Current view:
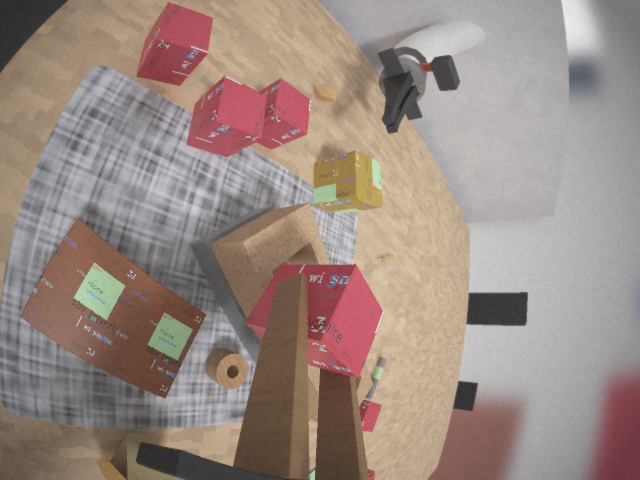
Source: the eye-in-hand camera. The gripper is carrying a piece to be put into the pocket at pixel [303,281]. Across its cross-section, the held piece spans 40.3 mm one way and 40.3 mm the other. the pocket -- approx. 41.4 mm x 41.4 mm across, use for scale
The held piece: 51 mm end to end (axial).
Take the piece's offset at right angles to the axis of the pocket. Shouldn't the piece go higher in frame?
Yes
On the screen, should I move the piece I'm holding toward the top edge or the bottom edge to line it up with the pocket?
top
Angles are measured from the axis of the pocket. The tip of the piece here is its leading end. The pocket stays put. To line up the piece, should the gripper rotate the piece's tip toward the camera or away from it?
Rotate the tip 2° away from the camera.
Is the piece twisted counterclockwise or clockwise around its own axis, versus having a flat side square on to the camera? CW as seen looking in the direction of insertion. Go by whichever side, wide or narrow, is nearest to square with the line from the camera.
clockwise
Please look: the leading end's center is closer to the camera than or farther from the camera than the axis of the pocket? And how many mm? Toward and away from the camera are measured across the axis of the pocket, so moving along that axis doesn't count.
28 mm closer
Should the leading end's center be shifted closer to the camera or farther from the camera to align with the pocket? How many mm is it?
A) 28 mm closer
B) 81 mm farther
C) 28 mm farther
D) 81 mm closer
C
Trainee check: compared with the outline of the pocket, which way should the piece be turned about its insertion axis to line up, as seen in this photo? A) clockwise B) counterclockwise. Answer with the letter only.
A
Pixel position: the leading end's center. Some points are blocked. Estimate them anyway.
(282, 312)
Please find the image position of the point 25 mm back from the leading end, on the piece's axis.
(316, 318)
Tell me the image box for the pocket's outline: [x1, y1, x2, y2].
[271, 241, 328, 322]
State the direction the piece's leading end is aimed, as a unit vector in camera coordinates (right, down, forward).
[-0.79, 0.06, 0.62]
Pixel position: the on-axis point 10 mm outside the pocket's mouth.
(313, 282)
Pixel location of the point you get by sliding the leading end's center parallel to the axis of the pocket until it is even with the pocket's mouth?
(268, 310)
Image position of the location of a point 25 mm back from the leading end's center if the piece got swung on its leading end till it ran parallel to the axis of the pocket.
(315, 318)
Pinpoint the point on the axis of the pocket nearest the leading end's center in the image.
(317, 282)
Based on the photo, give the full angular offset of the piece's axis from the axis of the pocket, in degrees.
2
